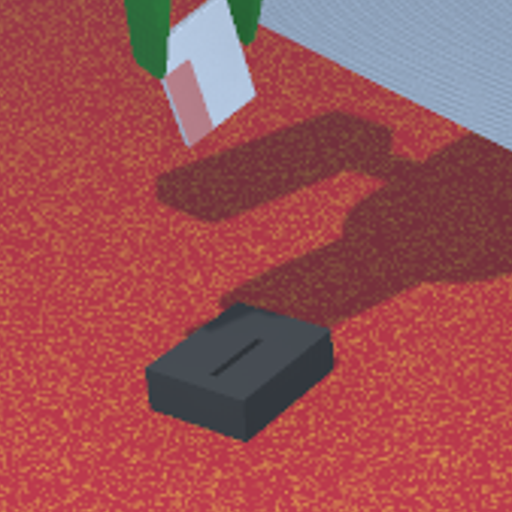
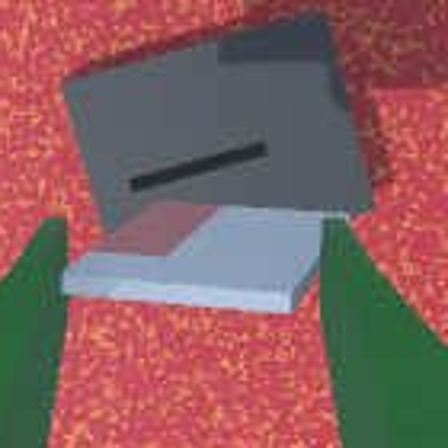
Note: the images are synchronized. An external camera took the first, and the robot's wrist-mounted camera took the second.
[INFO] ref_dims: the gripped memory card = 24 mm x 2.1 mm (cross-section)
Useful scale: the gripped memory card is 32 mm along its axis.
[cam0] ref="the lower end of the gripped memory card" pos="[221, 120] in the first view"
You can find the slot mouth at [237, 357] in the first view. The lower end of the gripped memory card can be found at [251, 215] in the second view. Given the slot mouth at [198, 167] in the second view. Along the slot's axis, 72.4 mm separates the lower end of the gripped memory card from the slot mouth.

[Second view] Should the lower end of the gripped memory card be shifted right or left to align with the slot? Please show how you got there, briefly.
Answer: Leading end at [251, 215], slot at [198, 167]
Gap along the axis ≈ 72.4 mm
Pushed straight in, it lands at [206, 165]
Its miss has a component of 8.0 px right
Scale that way ≈ 5.79 px/mm
Offset = 8.0 / 5.79 = 1.4 mm
Answer: Left
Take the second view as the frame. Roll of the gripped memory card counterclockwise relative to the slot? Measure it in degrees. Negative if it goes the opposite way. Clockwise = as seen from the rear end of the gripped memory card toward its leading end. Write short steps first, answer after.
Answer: Across its leading end, its midline runs from [156, 209] to [350, 222]
Matched to the slot, that would run from [160, 235] to [347, 194]
So it's rolled about 16° clockwise
Answer: -16
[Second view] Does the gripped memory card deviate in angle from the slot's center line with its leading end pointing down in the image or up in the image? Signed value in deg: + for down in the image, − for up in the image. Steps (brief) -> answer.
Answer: Leading end at [251, 215]
30 mm back along its center line: [177, 288]
If it were straight, that would be at [284, 252]
The difference has a component of 38.4 px down in the image
At about 10.0 px/mm, that's 38.4 / 10.0 = 3.8 mm
Its rear end leans asin(3.8 / 30) = 7° that way, so its leading end points up in the image
Answer: -7
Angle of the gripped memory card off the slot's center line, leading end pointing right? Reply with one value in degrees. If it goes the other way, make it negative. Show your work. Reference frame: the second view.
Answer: Leading end at [251, 215]
30 mm back along its center line: [177, 288]
If it were straight, that would be at [284, 252]
The difference has a component of 104.7 px left
At about 10.09 px/mm, that's 104.7 / 10.09 = 10.4 mm
Its rear end leans asin(10.4 / 30) = 20° that way, so its leading end points right
Answer: 20
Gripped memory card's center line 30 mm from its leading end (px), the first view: [189, 26]
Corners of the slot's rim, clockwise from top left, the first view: [209, 374], [257, 338], [264, 340], [216, 376]
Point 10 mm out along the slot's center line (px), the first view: [234, 327]
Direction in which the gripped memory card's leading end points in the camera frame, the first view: [0.18, 0.54, 0.82]
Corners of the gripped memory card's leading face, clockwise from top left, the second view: [156, 200], [350, 213], [350, 230], [156, 217]
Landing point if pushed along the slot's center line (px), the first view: [240, 354]
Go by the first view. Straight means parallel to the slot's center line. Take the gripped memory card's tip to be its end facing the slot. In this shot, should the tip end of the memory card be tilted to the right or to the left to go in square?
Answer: It should be tilted to the left.
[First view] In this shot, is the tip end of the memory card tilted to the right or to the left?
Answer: It's tilted to the right.
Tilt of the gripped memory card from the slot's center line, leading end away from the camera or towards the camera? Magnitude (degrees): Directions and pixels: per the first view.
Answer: Away, 18 degrees
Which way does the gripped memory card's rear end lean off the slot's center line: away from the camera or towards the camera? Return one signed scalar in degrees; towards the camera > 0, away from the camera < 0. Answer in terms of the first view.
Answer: 18
